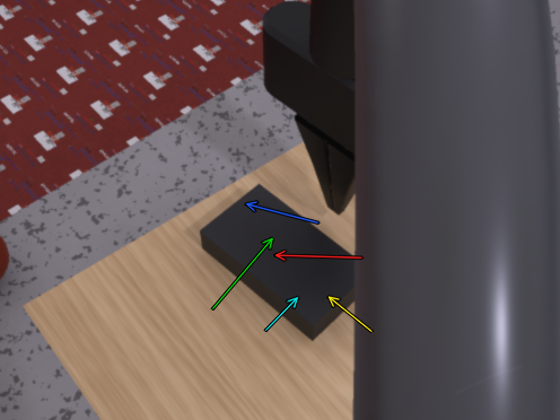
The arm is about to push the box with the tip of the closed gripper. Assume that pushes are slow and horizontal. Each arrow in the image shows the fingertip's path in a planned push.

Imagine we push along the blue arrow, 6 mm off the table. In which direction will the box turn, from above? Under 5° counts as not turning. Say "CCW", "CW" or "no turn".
CCW
